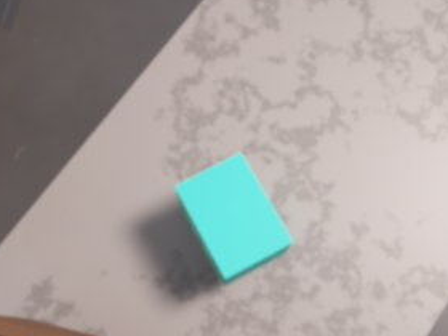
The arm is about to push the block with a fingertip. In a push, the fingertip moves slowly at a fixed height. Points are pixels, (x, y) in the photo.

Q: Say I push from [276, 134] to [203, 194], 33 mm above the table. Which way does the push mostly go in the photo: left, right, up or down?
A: left

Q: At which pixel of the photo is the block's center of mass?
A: [232, 222]

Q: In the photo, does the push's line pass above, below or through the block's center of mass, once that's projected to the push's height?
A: Above it

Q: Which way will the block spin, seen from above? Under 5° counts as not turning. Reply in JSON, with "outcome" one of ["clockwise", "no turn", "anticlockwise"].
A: {"outcome": "anticlockwise"}
